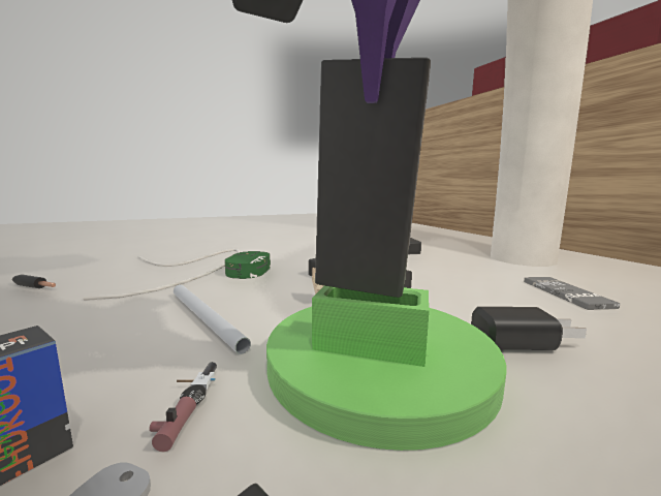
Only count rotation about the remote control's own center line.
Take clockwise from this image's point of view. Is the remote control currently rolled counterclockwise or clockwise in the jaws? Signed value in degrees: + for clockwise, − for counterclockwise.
0
